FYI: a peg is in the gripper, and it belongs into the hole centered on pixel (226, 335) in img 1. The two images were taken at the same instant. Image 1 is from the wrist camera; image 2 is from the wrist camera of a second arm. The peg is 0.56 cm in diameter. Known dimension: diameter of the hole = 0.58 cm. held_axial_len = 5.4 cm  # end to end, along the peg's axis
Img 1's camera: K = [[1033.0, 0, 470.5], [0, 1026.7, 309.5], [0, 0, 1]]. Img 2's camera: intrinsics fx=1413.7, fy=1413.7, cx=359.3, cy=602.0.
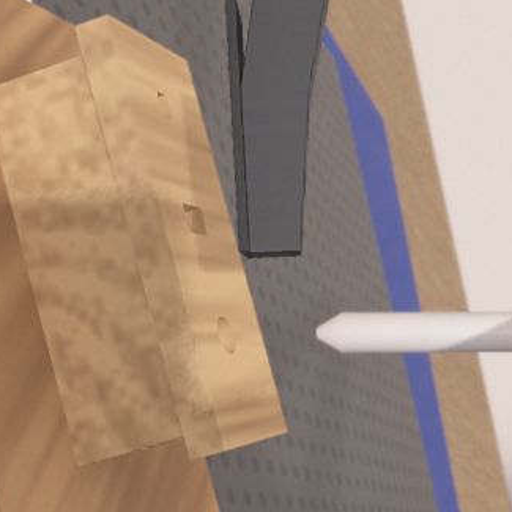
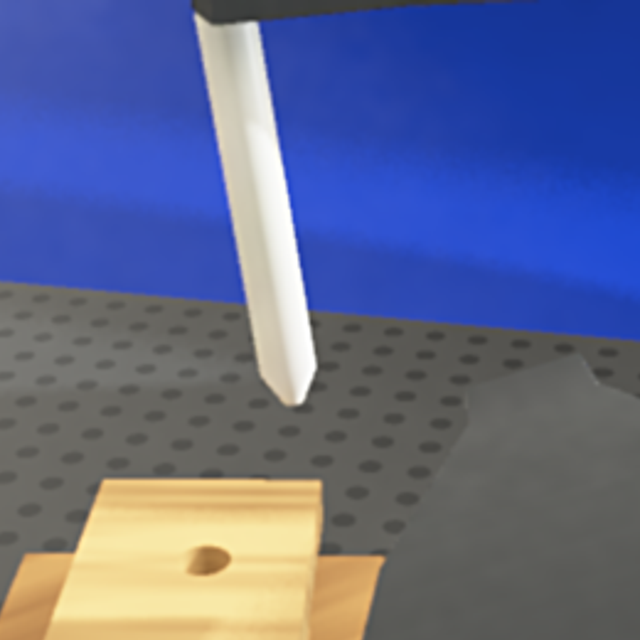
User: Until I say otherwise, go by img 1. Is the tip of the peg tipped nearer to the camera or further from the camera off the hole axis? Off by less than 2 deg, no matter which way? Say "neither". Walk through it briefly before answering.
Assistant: If it were straight, the peg would be seen about 73° from end-on
It's seen about 81° from end-on
Its back end leans 81 - 73 = 8° further from the camera, so its tip points nearer to the camera
Answer: nearer
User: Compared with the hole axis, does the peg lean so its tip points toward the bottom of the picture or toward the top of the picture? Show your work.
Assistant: Tip at (317, 332)
20 mm back along its center line: (464, 332)
If it were straight, that would be at (456, 291)
The difference has a component of 41.4 px toward the bottom of the picture
At about 7.37 px/mm, that's 41.4 / 7.37 = 5.6 mm
Its back end leans asin(5.6 / 20) = 16° that way, so its tip points toward the top of the picture
Answer: up
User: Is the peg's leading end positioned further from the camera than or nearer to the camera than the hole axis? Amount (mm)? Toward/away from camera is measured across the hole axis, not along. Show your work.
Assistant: Img 1: tip at (317, 332), hole at (226, 335)
Img 2: tip at (293, 403), hole at (204, 560)
Let g be the gap along the axis, d the offset away from img 1's camera, and s the offset downward in img 1
s ≈ 3.3 mm
In img 1 it looks 11.7 mm out along the axis: 0.93 g + 0.37 d = 11.7
In img 2 it looks 10.8 mm across the axis (right is positive): -0.99 d + 0.11 s = 10.8
Solving: g = 16.8 mm, d = -10.5 mm
Answer: nearer, 10.5 mm
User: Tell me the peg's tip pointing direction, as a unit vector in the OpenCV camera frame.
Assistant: [-1.00, 0.00, 0.02]
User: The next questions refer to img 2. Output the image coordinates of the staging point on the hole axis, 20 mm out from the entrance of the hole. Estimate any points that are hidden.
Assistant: (186, 395)
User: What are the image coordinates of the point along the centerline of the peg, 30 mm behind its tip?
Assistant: (240, 97)
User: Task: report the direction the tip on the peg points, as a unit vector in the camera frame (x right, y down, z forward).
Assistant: [0.16, 0.93, 0.34]
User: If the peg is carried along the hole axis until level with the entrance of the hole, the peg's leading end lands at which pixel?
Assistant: (301, 538)
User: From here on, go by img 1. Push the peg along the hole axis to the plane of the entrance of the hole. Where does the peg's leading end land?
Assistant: (205, 365)
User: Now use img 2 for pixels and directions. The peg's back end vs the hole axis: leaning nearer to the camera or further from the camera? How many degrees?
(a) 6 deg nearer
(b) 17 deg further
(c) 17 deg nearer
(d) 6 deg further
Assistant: b
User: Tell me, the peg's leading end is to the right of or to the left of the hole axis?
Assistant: right
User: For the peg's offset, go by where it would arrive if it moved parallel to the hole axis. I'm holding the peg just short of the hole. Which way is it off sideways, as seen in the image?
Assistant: Right.
